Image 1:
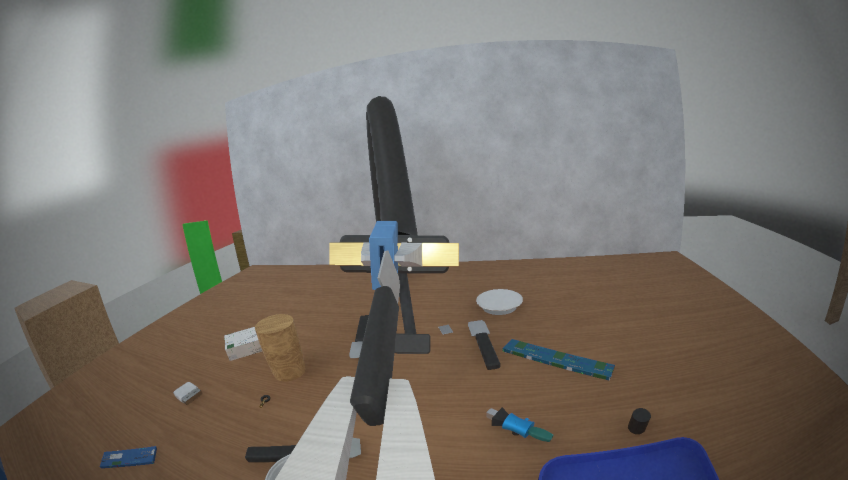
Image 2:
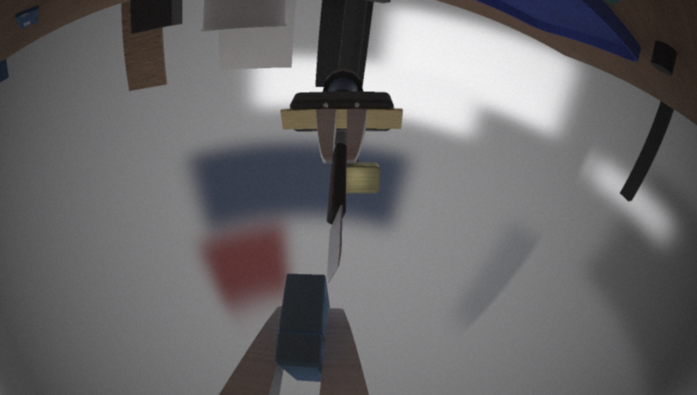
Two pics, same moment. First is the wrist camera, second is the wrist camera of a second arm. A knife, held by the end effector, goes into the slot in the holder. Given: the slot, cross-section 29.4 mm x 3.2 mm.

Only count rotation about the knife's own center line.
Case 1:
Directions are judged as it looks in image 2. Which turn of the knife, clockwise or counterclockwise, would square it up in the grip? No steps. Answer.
Counterclockwise
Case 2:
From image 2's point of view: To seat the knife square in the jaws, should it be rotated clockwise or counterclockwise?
Counterclockwise
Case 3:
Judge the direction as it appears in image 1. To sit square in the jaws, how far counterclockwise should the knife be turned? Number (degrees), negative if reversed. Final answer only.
-18
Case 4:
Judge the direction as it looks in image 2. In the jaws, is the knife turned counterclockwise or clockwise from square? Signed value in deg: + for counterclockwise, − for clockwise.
-18
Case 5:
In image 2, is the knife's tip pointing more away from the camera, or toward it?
Toward
